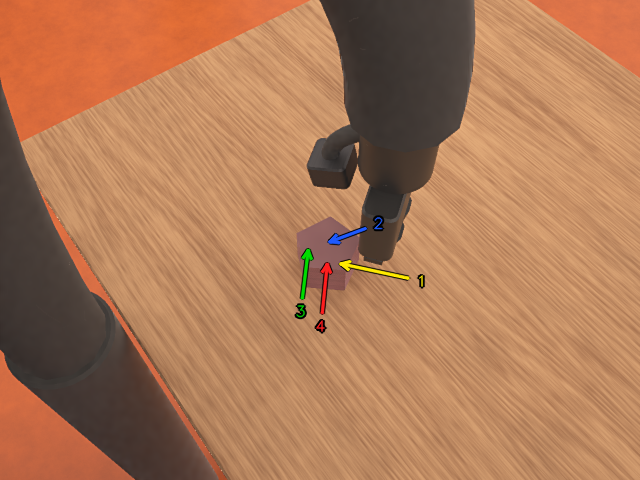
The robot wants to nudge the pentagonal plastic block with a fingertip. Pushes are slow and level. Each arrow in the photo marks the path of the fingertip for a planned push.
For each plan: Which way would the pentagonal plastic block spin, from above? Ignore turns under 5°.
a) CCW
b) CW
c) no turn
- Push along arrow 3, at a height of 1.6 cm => b
